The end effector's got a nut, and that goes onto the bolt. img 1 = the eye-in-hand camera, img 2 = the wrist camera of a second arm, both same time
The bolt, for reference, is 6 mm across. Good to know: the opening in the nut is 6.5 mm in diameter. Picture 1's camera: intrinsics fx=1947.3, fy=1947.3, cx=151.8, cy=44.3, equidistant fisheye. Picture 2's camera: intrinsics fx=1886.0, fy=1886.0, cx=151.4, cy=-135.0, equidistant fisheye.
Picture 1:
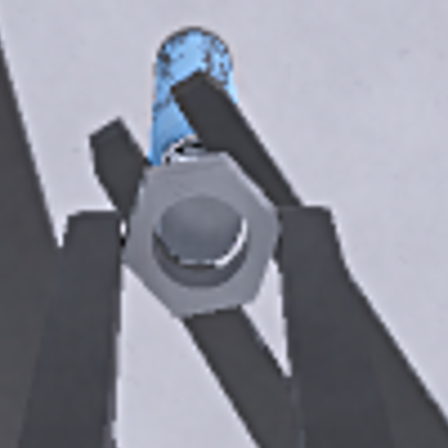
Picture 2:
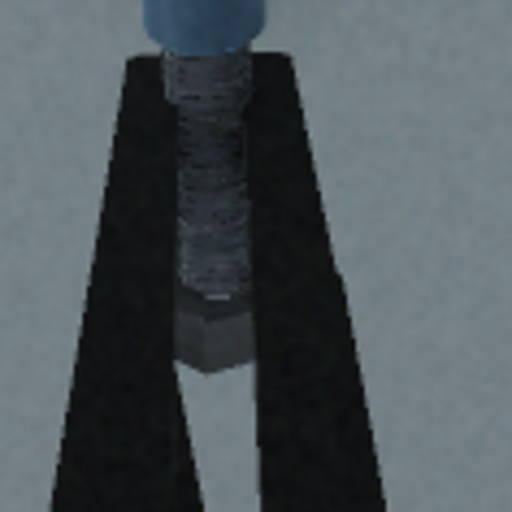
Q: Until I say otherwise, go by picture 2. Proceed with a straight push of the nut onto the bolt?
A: Yes. It's lined up and straight, so push it straight on.
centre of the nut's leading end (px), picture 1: (199, 225)
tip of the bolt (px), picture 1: (199, 225)
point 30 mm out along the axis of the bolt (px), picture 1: (203, 346)
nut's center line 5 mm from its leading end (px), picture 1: (200, 242)
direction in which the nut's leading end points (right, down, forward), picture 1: [0.01, -0.13, 0.99]
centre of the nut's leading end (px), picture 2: (216, 270)
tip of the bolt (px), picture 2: (217, 269)
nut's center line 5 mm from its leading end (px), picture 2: (219, 323)
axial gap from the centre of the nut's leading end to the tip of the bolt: 0.2 mm
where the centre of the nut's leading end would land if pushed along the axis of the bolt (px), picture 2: (216, 269)
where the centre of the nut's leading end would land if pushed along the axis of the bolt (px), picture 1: (199, 225)
